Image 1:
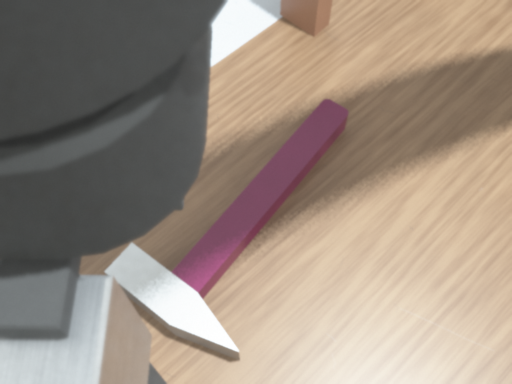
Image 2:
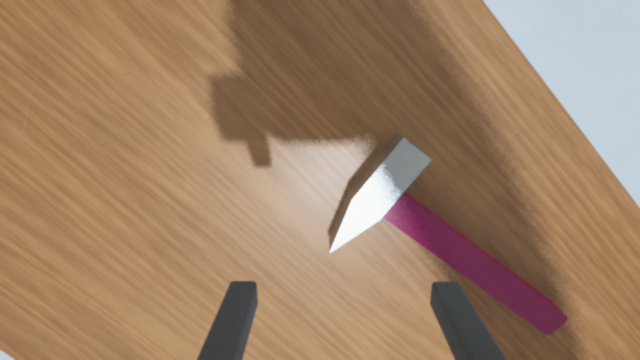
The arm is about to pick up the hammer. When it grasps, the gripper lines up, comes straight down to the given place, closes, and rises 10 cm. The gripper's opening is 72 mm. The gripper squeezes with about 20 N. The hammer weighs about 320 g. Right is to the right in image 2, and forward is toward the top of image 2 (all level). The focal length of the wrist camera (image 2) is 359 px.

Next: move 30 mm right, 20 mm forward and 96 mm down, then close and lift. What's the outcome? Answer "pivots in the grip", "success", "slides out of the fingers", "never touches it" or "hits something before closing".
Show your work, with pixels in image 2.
Open fingertips: [327, 179] and [437, 179]
Their height above the table: 13 mm
Way in: clear.
The fingers overlap it by 9 mm from their tips.
Width at the pads: 34 mm
Once gripped, the pads press on it about 15° from head-on.
Weight: about 320 g
Center of mass: [388, 196], 13 mm horizontally from the middle of where it's gripped
The pads can hold that.
Answer: success
